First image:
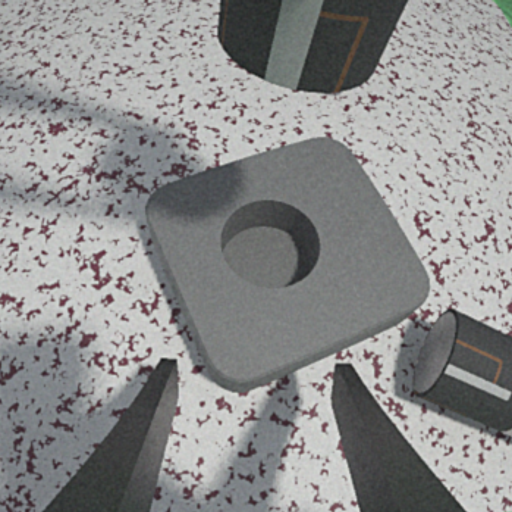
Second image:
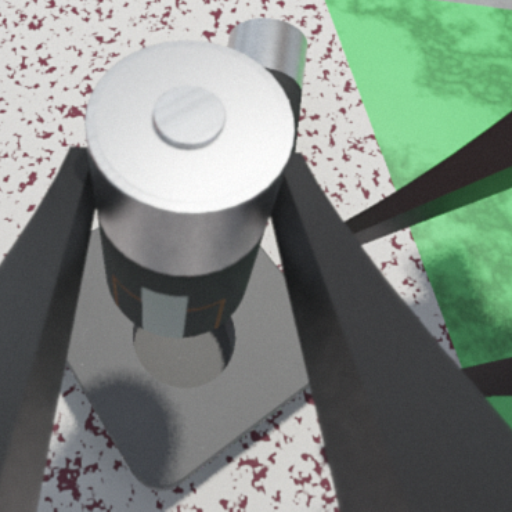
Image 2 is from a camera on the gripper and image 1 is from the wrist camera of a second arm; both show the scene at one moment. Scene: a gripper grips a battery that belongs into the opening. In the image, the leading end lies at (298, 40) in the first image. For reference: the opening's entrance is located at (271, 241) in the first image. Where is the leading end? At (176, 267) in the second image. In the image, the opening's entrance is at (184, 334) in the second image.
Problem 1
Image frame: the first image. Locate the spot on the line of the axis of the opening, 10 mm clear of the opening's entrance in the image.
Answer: (274, 227)
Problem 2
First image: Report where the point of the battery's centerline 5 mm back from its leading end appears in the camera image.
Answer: (303, 21)
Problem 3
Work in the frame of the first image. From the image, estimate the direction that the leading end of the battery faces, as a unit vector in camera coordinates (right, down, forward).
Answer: [-0.09, 0.23, 0.97]
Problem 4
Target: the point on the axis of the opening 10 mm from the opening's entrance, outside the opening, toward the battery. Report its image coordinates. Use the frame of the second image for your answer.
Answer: (185, 327)
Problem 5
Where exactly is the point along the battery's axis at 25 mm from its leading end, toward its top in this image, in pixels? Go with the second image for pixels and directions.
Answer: (180, 219)
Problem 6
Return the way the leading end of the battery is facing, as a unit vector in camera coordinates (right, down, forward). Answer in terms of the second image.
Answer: [0.01, 0.54, 0.84]
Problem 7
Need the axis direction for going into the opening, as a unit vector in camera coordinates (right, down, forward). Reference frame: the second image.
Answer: [0.02, 0.48, 0.88]
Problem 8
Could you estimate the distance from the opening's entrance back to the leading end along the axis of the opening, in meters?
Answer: 0.0796
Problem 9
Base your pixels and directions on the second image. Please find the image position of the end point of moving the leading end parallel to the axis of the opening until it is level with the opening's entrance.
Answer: (170, 344)
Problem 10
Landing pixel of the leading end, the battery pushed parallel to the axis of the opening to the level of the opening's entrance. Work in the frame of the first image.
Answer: (263, 228)
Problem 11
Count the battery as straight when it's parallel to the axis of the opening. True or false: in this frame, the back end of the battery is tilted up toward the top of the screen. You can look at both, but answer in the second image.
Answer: True
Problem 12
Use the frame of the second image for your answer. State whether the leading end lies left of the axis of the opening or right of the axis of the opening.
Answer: Left
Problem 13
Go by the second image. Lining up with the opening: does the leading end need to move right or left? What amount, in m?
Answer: 0.0047 m right
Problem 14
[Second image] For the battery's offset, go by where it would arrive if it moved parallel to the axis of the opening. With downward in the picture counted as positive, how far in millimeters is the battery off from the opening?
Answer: +3.2 mm
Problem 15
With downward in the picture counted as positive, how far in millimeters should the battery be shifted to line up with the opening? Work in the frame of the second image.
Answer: -3.2 mm
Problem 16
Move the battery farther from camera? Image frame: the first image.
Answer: No
